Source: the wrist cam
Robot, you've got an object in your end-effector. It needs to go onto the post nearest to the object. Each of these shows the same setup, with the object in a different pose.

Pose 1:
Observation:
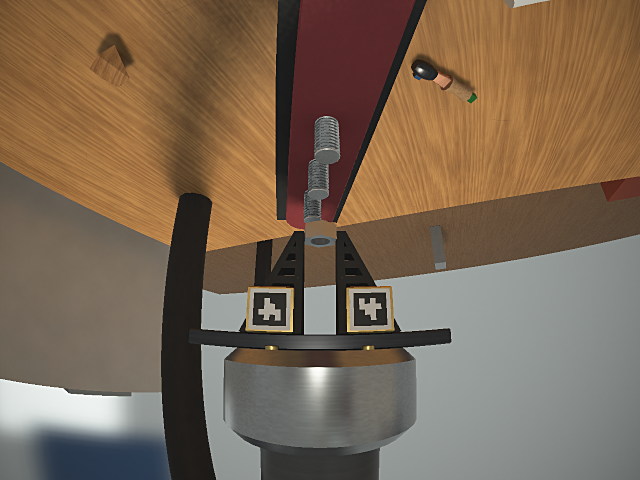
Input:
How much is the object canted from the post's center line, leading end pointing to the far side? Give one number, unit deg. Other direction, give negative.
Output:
0.0
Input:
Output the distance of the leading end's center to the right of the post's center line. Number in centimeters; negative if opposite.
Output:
0.34

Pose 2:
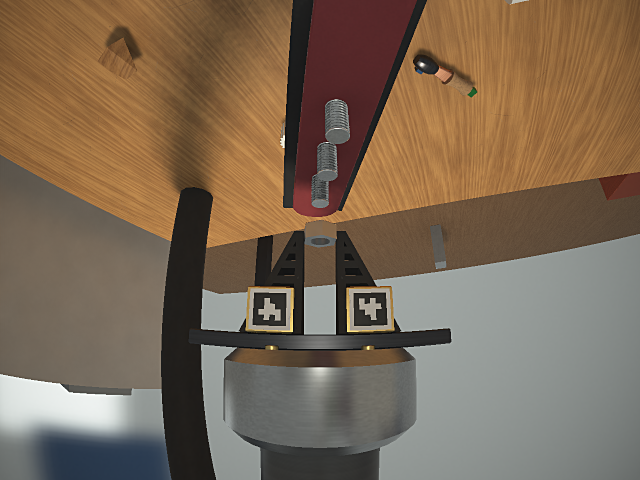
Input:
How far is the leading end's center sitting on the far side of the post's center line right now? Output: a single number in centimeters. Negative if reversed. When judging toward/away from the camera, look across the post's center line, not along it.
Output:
0.00
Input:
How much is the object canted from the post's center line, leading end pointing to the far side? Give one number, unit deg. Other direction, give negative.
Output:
0.0
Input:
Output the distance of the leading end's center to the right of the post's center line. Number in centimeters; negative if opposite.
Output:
0.00

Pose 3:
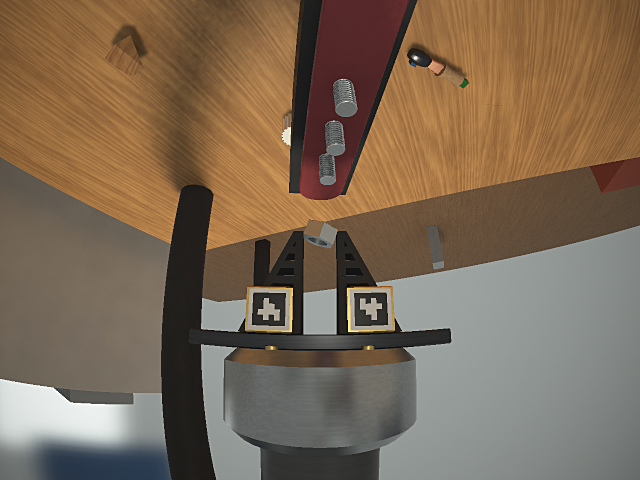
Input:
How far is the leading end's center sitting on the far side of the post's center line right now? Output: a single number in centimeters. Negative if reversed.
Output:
-0.15
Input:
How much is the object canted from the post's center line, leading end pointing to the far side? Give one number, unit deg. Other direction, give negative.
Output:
-5.6
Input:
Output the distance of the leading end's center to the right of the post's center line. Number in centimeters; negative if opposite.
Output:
-0.34

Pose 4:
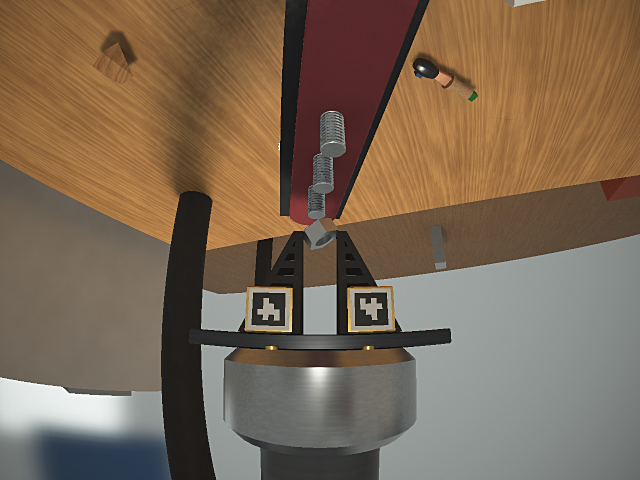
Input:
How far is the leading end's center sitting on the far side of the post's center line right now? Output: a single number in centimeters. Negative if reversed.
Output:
0.00
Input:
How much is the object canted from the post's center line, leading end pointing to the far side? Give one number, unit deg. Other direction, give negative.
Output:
2.3
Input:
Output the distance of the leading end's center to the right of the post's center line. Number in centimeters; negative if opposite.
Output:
0.00

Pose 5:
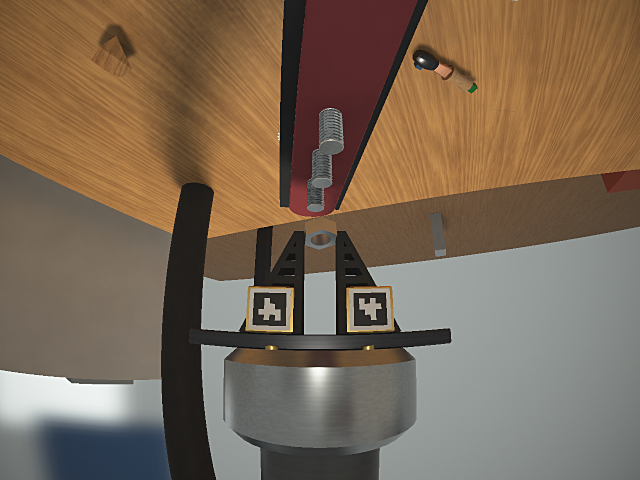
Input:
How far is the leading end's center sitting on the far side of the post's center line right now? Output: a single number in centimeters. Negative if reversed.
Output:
-0.08
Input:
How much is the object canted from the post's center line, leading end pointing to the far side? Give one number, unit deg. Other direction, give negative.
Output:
15.6
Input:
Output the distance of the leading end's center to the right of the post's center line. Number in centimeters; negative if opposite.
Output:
0.17

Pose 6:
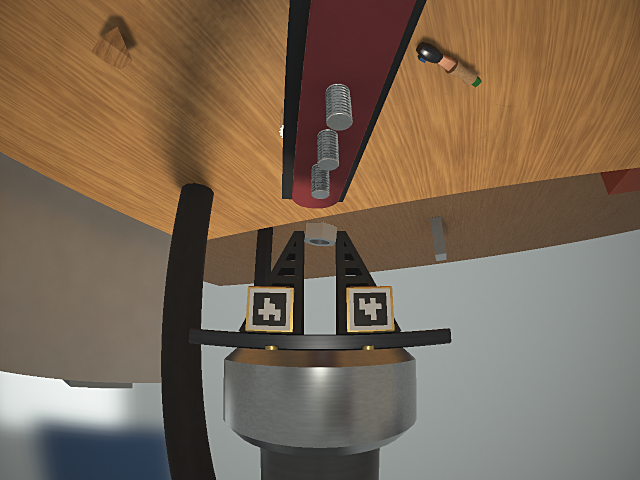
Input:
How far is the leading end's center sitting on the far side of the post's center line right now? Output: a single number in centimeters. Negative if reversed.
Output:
0.65
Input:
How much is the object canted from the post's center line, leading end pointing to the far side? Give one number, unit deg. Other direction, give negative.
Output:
-5.3
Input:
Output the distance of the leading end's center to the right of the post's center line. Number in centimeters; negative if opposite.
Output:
0.02

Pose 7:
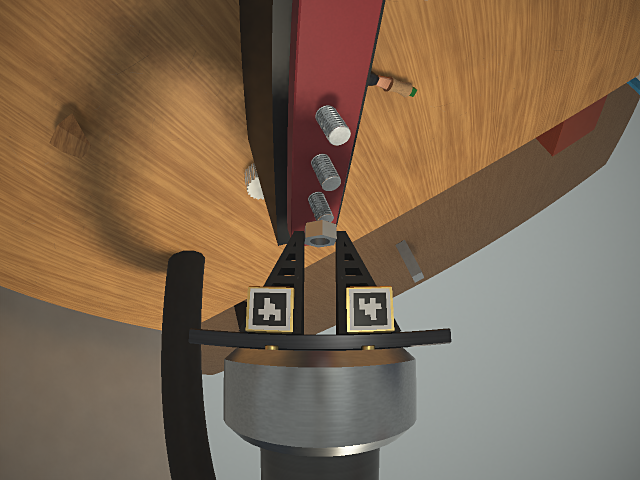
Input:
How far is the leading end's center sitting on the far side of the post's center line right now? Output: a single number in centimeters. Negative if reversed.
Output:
-0.13
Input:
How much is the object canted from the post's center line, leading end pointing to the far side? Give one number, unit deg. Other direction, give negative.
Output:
-6.2
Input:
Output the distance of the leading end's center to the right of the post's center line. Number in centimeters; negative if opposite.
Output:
-0.33
